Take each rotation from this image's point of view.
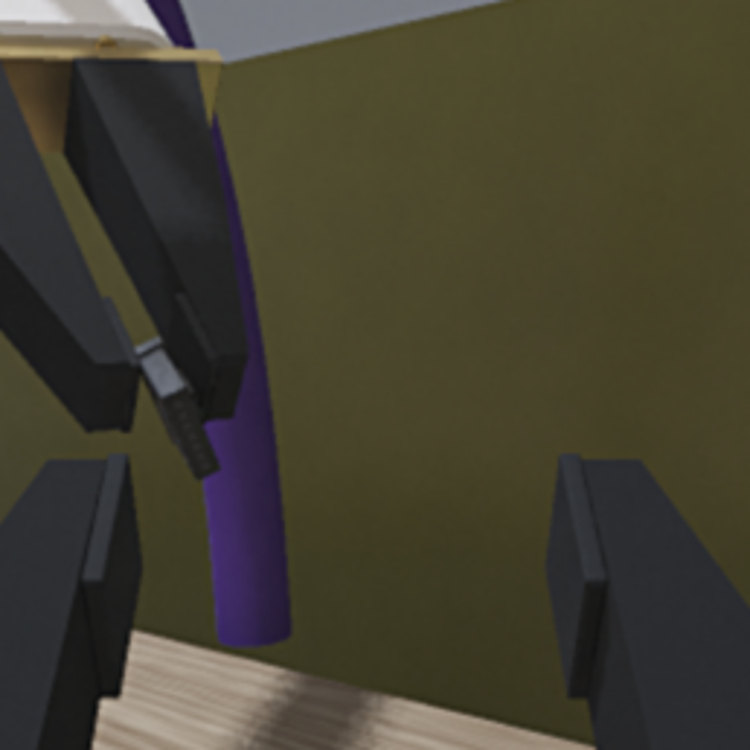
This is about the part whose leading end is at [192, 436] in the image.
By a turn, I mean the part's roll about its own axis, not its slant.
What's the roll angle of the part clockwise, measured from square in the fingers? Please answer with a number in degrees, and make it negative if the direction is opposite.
-26
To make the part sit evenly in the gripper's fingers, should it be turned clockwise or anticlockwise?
clockwise
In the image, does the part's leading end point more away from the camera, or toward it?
toward
